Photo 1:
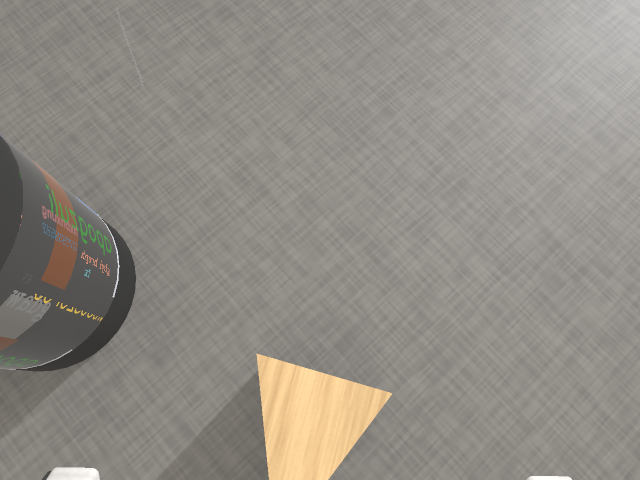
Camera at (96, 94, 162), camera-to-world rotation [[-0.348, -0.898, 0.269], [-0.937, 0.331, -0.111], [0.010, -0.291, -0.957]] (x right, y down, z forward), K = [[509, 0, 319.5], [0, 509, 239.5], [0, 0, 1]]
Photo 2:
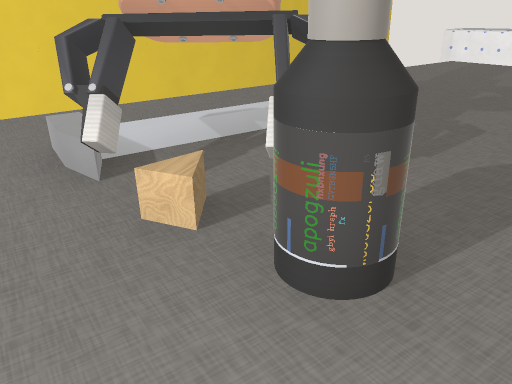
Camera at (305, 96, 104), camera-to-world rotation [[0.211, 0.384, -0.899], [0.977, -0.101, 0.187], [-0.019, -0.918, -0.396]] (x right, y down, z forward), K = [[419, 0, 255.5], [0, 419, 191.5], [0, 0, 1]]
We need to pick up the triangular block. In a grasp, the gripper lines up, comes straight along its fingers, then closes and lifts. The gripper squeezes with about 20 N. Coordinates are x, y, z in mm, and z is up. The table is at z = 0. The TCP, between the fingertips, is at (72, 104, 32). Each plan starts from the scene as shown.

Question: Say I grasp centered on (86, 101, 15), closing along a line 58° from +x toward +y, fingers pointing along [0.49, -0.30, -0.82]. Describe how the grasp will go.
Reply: It's held firmly, and lifts cleanly.

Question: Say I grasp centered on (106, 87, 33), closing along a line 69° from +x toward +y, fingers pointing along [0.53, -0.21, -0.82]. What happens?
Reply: It slips out of the fingers as they lift.

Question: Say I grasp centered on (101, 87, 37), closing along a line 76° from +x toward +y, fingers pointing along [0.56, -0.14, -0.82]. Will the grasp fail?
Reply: Yes.

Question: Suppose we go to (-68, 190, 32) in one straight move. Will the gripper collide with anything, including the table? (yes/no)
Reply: yes

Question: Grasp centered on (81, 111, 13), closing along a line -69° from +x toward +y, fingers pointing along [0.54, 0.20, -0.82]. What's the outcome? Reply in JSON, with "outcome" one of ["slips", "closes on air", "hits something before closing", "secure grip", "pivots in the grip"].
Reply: {"outcome": "secure grip"}

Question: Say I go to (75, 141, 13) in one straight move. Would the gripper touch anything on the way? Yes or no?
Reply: No

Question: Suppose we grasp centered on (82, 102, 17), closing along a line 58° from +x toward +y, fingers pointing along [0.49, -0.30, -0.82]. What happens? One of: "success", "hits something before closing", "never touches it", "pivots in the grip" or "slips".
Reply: success

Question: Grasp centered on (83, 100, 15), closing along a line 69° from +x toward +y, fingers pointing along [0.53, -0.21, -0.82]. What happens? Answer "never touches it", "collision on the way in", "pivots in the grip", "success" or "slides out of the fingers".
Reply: success

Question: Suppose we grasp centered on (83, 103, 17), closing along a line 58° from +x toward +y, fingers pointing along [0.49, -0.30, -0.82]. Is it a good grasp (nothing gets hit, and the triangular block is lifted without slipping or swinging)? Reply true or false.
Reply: true
